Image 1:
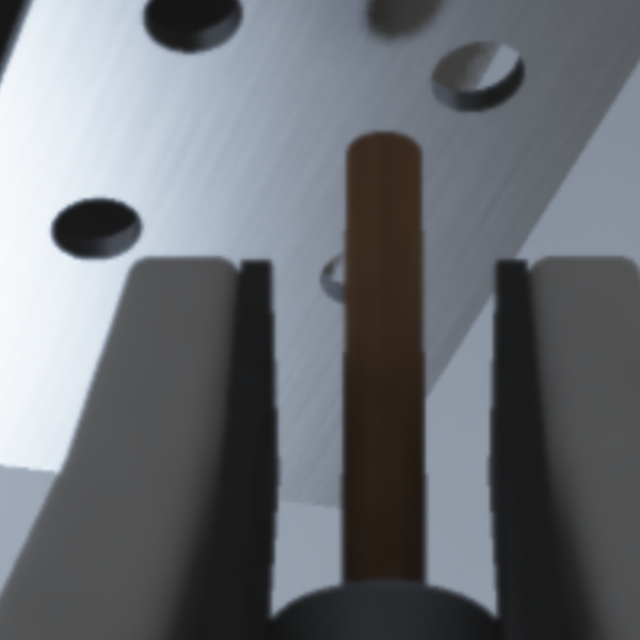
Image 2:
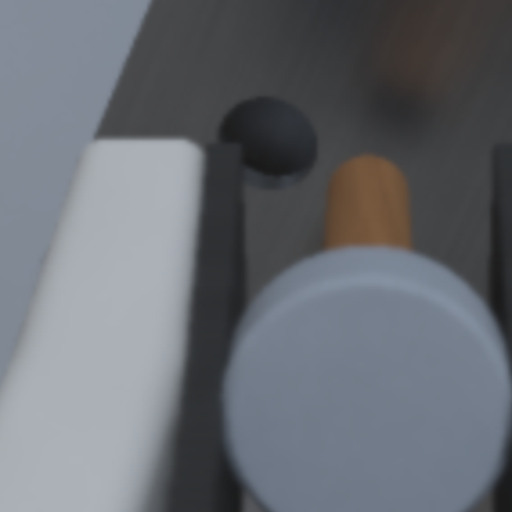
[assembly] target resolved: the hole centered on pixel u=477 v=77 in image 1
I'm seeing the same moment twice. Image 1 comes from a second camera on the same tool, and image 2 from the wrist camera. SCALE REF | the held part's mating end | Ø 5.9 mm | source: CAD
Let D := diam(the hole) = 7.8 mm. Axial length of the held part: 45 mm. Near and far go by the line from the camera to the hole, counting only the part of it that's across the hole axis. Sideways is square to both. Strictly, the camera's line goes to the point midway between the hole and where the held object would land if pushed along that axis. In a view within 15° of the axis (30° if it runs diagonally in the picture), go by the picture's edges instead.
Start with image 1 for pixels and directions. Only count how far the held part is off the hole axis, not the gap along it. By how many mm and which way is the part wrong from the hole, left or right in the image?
8.6 mm left
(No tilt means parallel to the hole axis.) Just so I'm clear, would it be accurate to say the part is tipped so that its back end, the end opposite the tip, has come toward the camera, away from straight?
No
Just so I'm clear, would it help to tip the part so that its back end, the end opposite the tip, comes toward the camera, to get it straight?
Yes
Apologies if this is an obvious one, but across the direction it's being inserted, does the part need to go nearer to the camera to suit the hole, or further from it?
further
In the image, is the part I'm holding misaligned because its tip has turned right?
Yes
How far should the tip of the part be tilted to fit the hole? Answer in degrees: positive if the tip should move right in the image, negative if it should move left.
-9.8°
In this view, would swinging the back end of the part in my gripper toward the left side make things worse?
Yes
